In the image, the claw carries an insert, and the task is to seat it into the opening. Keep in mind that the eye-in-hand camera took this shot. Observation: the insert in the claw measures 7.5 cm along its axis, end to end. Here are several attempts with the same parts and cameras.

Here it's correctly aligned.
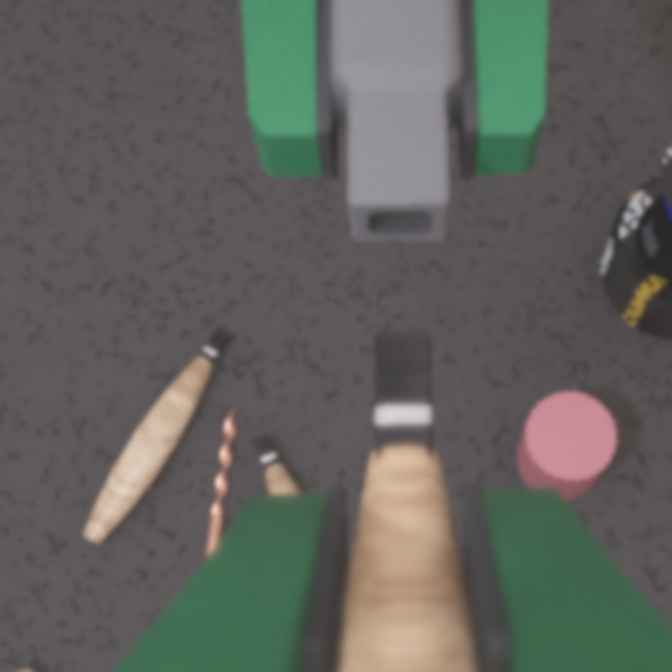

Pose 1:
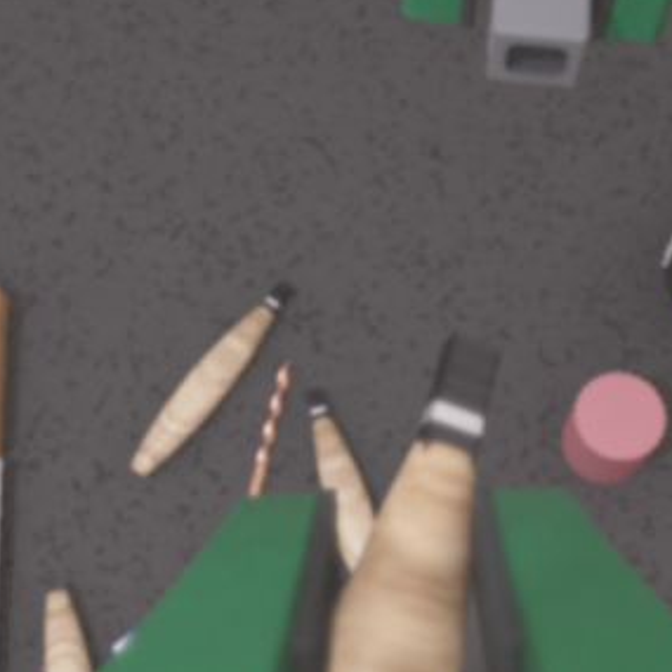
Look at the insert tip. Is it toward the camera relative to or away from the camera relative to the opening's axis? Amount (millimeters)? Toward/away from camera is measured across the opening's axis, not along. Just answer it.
Away, 3.6 mm
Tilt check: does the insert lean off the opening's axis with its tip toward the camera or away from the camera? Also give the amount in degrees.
Away, 2.5°
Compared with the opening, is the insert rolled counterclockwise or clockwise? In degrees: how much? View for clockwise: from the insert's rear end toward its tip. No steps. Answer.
Clockwise, 17.8°
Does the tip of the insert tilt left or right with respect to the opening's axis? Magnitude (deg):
Right, 9.0°
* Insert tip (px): (472, 346)

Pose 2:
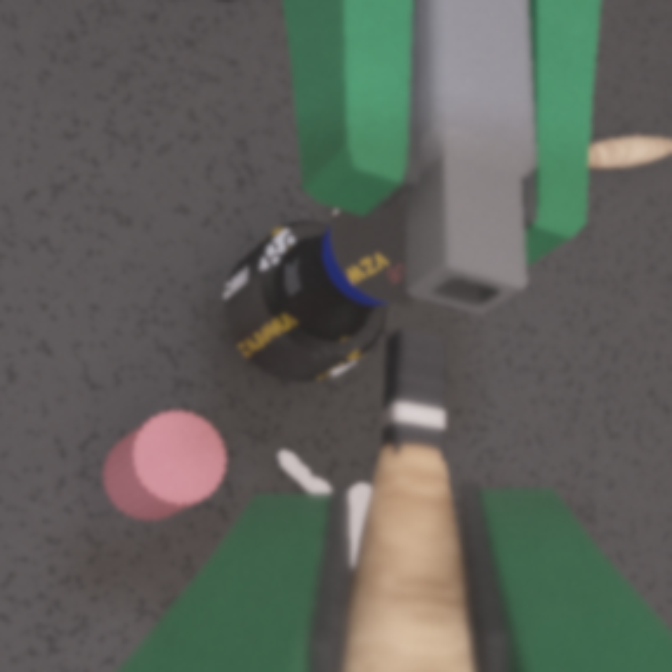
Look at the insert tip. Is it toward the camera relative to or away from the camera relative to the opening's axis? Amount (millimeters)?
Toward, 3.7 mm
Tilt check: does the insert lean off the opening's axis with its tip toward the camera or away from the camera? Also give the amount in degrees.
Away, 0.4°
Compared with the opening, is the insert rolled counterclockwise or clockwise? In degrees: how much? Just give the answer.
Counterclockwise, 5.6°
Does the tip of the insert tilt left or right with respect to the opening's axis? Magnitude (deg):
Right, 2.2°
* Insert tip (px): (416, 338)

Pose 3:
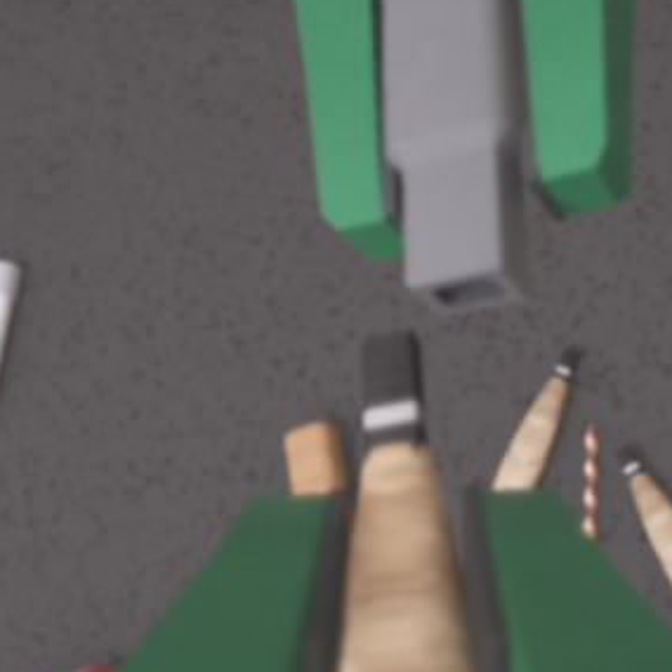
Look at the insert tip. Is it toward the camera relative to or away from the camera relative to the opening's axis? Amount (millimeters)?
Away, 2.9 mm
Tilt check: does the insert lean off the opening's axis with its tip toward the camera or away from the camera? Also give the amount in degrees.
Away, 3.4°
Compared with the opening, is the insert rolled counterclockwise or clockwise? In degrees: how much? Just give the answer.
Clockwise, 4.9°
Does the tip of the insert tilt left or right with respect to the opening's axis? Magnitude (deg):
Left, 2.2°
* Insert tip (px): (391, 342)

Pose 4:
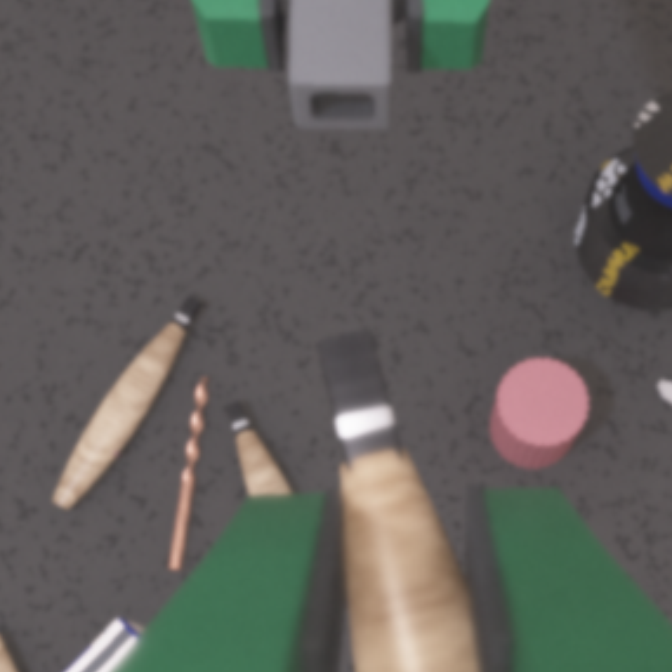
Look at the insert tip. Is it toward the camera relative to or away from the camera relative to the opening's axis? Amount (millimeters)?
Away, 1.5 mm
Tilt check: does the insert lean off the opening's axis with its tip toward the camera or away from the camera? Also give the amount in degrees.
Toward, 7.6°
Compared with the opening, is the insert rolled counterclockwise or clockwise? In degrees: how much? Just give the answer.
Counterclockwise, 0.8°
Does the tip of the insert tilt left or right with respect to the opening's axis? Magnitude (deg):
Left, 13.6°
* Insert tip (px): (343, 339)
